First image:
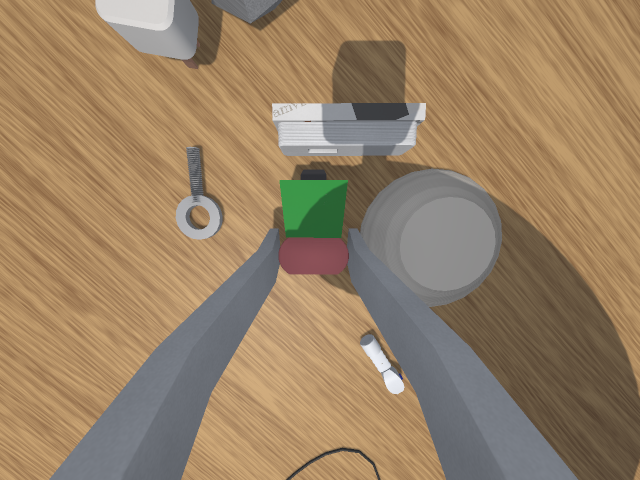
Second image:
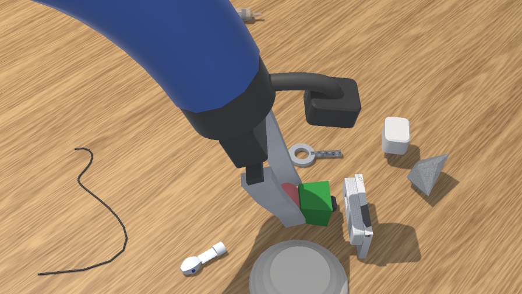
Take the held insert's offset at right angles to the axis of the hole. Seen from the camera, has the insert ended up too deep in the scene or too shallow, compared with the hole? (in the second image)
Too deep

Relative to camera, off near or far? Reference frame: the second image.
Far

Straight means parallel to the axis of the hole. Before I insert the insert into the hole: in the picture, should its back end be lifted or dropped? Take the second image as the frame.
Dropped

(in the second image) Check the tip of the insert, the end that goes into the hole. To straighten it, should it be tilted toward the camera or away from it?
Toward the camera

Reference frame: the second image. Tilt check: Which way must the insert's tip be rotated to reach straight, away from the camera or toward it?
The tip must be rotated 3.7° toward the camera.

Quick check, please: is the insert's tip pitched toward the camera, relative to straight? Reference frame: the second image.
No

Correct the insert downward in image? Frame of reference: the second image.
No

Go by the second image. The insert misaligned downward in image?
Yes

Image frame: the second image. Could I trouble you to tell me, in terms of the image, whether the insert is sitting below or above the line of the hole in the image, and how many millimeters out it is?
Below, 2.8 mm
